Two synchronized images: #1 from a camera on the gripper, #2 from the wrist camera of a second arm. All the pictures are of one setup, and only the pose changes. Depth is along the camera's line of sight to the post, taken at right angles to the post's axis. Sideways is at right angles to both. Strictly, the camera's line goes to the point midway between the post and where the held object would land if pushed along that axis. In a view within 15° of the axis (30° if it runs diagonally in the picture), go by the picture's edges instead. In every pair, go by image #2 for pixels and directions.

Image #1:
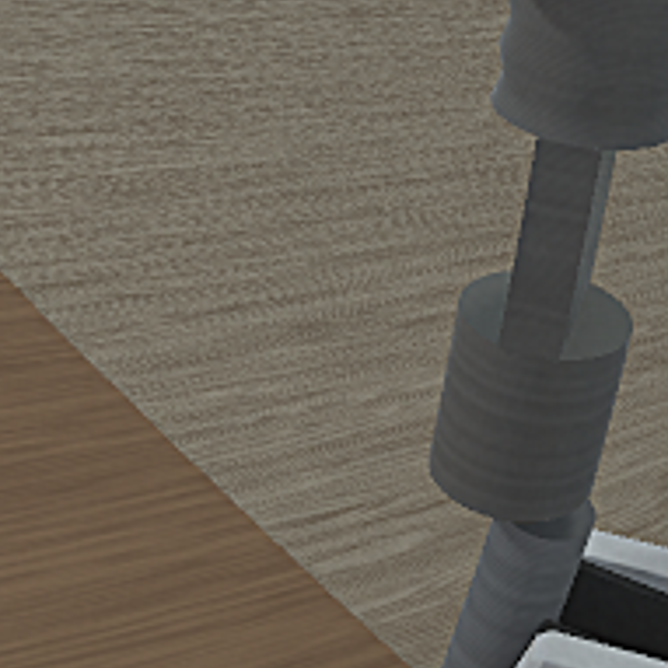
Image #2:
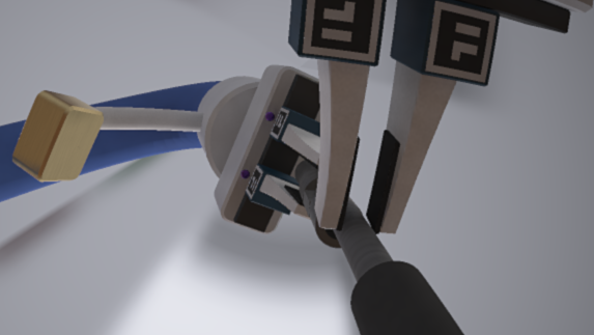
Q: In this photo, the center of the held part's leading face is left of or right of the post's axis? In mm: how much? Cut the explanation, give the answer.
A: left, 2 mm
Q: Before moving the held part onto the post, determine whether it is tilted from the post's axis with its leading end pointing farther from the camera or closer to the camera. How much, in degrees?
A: closer, 4°
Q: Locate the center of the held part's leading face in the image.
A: [339, 224]
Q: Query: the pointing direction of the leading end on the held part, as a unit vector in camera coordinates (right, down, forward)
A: [-0.13, 0.26, -0.96]

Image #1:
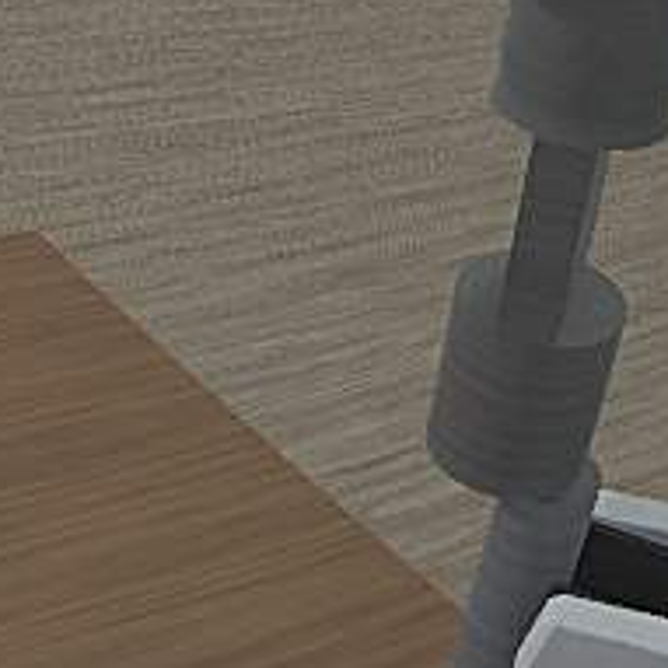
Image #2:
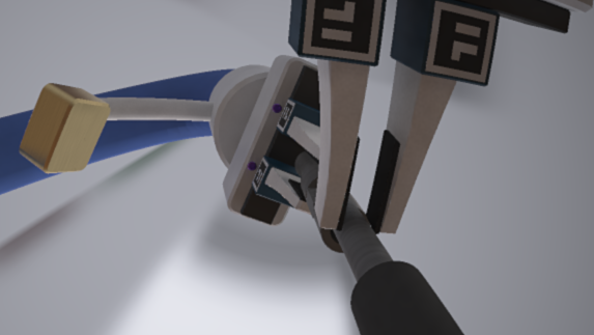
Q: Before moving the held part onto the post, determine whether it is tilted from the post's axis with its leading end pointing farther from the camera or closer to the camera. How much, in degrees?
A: 0°
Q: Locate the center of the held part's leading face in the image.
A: [345, 230]
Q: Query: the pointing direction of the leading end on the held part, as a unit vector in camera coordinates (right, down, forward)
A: [-0.11, 0.32, -0.94]

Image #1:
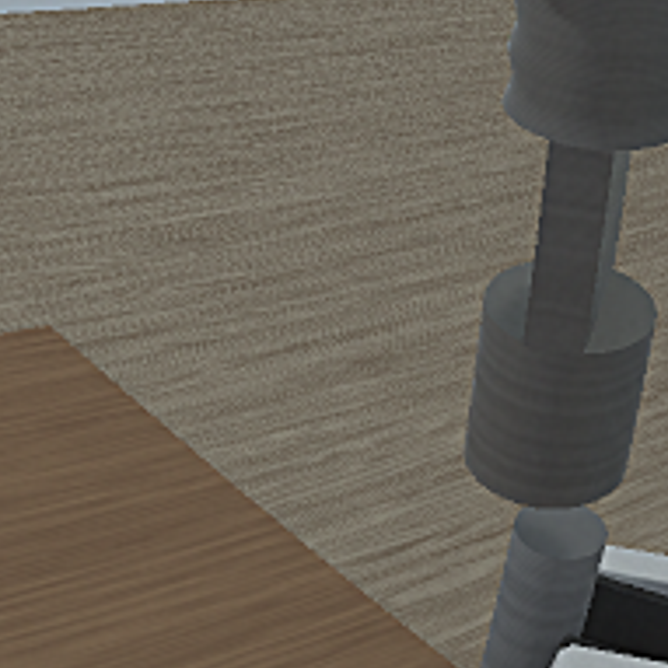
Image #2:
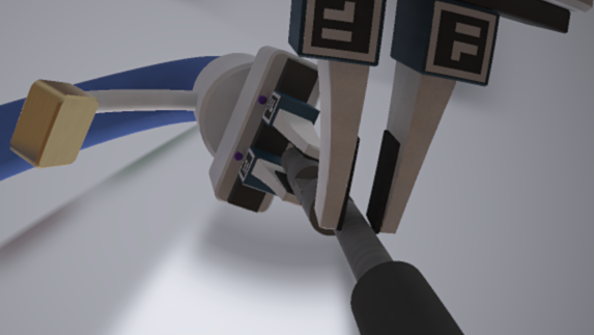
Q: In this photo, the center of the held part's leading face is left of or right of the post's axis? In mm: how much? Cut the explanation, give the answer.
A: left, 3 mm
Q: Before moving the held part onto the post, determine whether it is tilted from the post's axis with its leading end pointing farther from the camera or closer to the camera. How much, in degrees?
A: 0°
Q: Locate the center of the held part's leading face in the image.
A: [332, 213]
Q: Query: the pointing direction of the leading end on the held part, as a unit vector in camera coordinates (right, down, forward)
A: [-0.07, 0.30, -0.95]

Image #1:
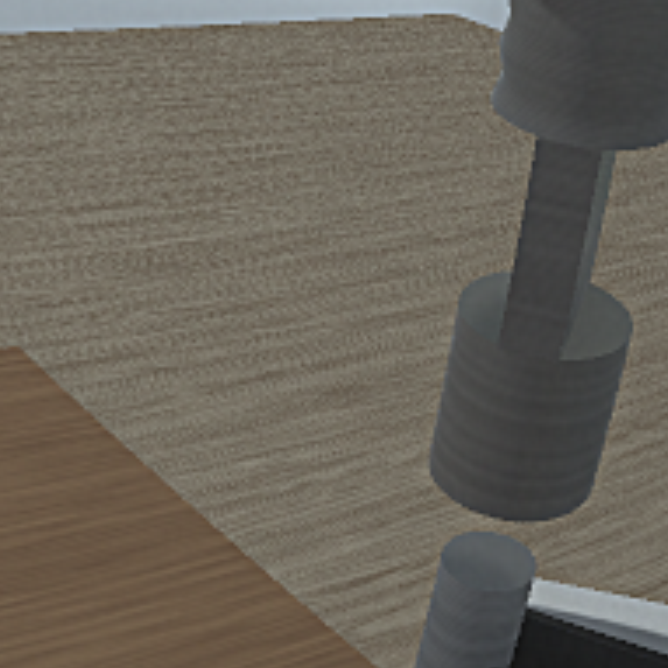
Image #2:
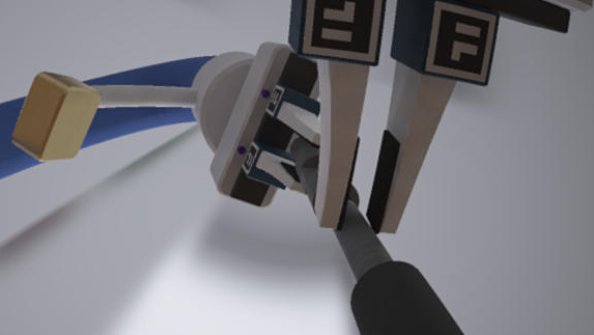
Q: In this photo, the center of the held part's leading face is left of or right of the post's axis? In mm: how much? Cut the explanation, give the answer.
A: 0 mm
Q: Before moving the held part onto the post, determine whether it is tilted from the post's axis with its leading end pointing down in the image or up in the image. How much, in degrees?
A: 0°
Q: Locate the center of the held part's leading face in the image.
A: [336, 202]
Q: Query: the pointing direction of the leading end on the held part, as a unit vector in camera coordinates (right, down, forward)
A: [-0.11, 0.32, -0.94]

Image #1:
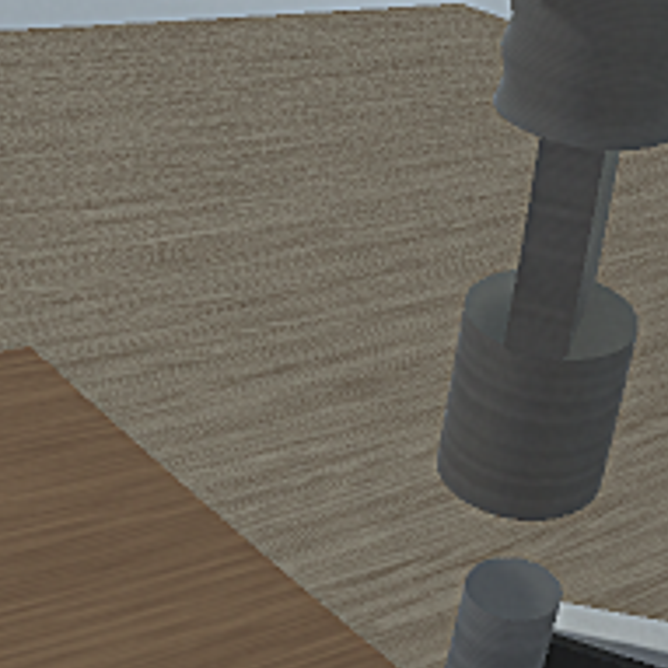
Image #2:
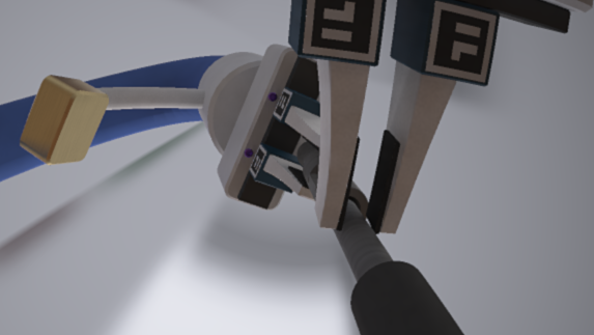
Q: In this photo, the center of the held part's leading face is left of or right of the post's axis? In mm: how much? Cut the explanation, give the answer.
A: right, 4 mm
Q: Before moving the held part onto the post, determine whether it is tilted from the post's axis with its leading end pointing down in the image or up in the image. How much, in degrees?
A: 0°
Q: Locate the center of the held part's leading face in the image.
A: [346, 210]
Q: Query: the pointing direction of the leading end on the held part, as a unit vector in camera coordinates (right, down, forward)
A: [-0.11, 0.32, -0.94]
